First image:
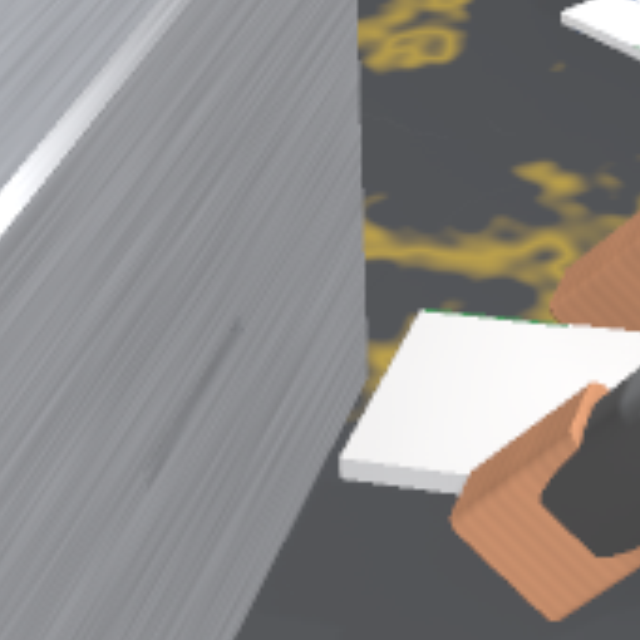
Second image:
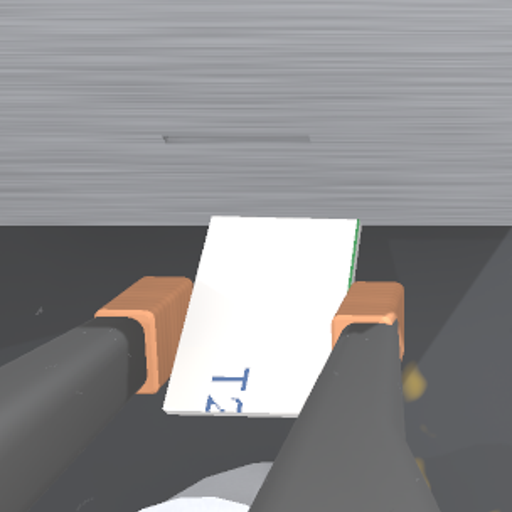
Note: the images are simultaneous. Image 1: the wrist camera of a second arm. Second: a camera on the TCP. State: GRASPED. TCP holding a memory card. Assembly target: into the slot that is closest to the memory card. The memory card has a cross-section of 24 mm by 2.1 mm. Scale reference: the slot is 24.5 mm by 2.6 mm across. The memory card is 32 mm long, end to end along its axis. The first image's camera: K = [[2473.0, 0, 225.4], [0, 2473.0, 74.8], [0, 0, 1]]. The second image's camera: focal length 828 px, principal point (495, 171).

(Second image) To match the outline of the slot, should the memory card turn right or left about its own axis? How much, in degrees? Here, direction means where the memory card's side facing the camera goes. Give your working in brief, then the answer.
Across its leading end, its midline runs from (213, 218) to (360, 221)
Matched to the slot, that would run from (213, 218) to (360, 221)
So it's rolled about 0°
Answer: 0°

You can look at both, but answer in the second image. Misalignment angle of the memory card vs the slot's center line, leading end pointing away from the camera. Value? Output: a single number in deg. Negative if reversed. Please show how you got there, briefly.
If it were straight, the memory card would be seen about 63° from end-on
It's seen about 60° from end-on
Its back end leans 63 - 60 = 3° closer to the camera, so its leading end points farther from the camera
Answer: 3

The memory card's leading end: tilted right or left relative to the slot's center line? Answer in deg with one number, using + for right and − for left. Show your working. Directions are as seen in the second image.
Leading end at (287, 220)
30 mm back along its center line: (252, 400)
If it were straight, that would be at (260, 404)
The difference has a component of 8.7 px left
At about 7.21 px/mm, that's 8.7 / 7.21 = 1.2 mm
Its back end leans asin(1.2 / 30) = 2° that way, so its leading end points right
Answer: 2
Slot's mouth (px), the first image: (197, 396)
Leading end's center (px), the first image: (381, 389)
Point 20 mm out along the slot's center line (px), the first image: (423, 432)
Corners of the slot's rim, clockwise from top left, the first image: (242, 308), (244, 332), (147, 493), (145, 467)
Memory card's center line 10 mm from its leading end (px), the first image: (491, 402)
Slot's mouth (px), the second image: (237, 139)
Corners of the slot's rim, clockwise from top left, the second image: (161, 135), (308, 135), (311, 144), (166, 144)
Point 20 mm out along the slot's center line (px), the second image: (216, 246)
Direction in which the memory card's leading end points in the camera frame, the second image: [0.02, -0.82, 0.57]
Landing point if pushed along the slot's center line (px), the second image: (297, 150)
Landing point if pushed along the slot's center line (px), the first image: (235, 366)
